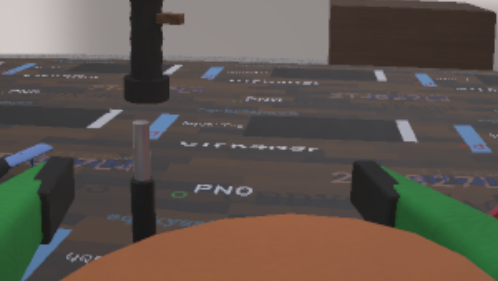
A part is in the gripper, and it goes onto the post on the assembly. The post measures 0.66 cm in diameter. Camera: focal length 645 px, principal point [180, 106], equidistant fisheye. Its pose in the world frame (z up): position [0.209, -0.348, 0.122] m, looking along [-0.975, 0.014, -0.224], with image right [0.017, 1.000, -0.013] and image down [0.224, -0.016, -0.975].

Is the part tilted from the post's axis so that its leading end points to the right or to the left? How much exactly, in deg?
left, 1.1 degrees

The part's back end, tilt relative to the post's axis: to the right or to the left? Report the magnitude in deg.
right, 1.1 degrees

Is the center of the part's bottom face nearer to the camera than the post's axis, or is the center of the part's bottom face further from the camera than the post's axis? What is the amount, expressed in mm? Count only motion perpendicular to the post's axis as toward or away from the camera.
Hard to tell from this view: probably between 3.0 mm nearer and 8.0 mm further. A closer look or another angle would help.

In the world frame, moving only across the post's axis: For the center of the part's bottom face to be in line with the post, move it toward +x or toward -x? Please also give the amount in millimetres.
Can't tell exactly from this view: probably between 3.0 mm -x and 9.0 mm +x. I'd look again from closer, or from another side.

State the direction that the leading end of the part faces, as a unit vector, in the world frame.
[-0.04, -0.02, -1.00]

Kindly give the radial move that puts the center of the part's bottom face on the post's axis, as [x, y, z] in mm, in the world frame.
[2.2, -2.5, 0.0]

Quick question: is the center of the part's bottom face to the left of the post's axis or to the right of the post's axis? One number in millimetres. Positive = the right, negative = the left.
2.6

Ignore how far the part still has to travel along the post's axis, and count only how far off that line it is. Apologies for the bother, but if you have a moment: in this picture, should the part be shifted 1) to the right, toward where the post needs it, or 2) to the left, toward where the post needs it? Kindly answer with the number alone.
2

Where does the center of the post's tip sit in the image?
[140, 122]

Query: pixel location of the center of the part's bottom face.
[146, 98]

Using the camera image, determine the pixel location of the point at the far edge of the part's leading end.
[146, 93]

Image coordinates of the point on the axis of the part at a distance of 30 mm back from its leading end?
[146, 23]

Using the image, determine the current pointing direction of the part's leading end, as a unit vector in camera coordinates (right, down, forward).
[-0.01, 0.97, 0.26]

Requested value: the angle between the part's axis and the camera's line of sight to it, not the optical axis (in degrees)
75.7 degrees

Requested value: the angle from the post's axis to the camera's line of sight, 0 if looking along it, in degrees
75.7 degrees

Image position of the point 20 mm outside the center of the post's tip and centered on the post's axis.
[139, 72]

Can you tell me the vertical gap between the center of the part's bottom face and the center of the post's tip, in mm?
9.1 mm

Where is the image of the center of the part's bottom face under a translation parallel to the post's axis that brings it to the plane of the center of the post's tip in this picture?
[147, 120]

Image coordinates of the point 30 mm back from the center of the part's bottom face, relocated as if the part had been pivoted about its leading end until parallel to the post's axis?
[144, 23]

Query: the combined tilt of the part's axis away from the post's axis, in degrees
2.4 degrees
